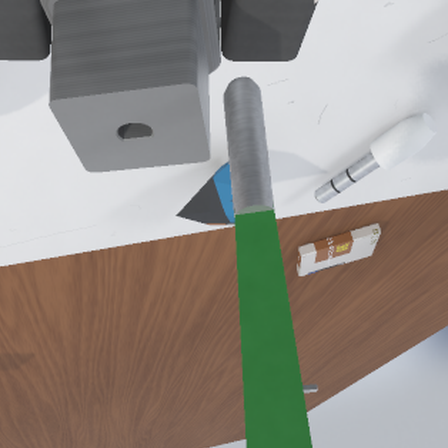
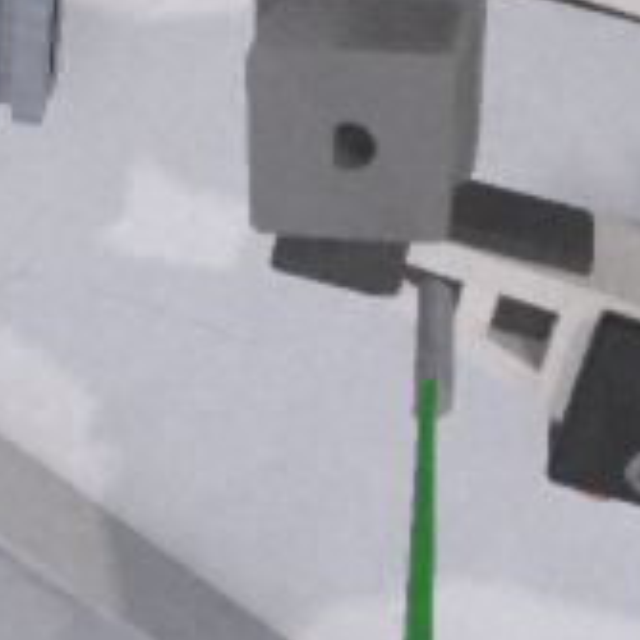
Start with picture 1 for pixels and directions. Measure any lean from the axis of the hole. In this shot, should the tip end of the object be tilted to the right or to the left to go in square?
It should be tilted to the right.
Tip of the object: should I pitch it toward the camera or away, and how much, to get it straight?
Toward, 3°
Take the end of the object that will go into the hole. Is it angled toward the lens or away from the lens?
Away from the lens
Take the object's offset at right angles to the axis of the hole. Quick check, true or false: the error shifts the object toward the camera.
True
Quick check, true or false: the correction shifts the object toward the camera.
False
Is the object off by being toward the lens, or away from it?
Toward the lens, 8.1 mm.
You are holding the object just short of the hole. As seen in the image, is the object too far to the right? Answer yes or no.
Yes
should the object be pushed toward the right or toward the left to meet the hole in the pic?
toward the left
